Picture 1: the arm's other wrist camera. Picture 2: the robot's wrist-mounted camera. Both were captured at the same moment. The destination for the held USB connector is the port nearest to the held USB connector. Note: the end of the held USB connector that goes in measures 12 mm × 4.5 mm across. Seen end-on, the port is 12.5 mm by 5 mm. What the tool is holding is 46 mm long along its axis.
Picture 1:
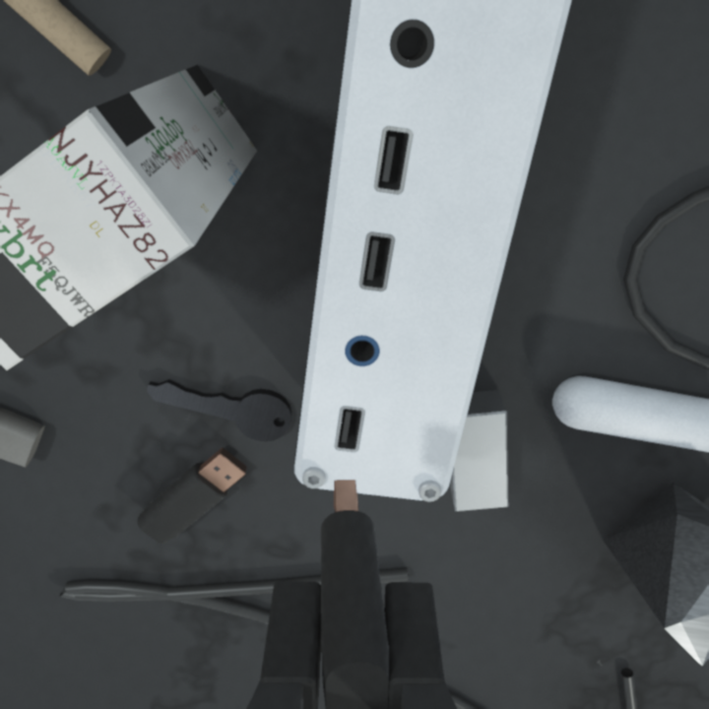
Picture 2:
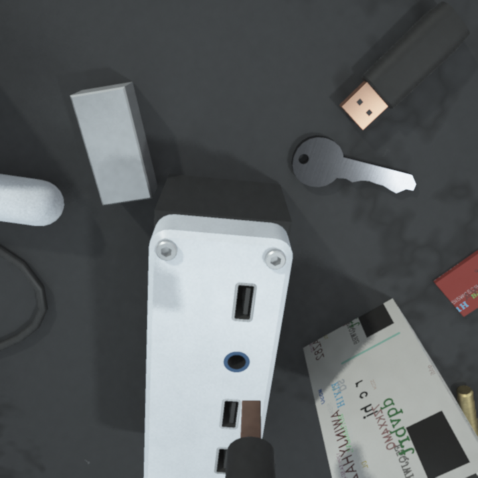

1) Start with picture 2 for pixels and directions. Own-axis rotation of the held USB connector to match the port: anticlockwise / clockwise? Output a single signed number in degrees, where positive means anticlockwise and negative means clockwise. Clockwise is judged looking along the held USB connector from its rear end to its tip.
-7.6

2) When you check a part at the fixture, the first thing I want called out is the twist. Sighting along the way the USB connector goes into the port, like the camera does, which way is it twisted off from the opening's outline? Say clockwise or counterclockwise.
counterclockwise
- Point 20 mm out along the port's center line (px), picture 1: (348, 476)
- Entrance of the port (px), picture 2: (244, 302)
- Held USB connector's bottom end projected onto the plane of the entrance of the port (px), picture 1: (347, 404)
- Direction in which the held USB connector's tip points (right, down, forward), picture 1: [-0.05, -0.44, 0.90]
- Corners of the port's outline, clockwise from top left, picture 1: (343, 408), (362, 410), (355, 449), (337, 447)

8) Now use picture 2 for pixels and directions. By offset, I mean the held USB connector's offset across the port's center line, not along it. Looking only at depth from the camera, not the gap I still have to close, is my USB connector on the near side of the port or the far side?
It's on the far side.

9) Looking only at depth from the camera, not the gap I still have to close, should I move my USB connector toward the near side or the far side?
Toward the near side.
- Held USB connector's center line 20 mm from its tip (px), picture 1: (349, 572)

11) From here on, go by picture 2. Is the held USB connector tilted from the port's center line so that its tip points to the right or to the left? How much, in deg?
3.2° right

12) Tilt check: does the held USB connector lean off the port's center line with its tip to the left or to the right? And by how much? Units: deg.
3.2° right
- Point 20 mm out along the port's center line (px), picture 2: (246, 342)
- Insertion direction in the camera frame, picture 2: [-0.02, -0.42, 0.91]

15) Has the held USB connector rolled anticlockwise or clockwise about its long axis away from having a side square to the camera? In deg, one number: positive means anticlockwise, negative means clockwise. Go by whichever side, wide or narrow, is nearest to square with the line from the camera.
1.8
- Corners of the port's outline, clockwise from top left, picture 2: (238, 284), (254, 285), (249, 319), (234, 318)

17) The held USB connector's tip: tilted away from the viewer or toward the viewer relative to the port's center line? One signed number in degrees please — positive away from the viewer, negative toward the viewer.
-1.3
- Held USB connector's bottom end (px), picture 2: (251, 417)
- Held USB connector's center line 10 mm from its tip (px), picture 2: (251, 453)
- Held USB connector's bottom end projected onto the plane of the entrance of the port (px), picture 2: (246, 323)
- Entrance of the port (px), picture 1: (349, 429)
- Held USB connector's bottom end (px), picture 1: (344, 502)
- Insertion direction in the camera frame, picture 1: [0.00, -0.46, 0.89]
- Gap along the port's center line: 39.1 mm
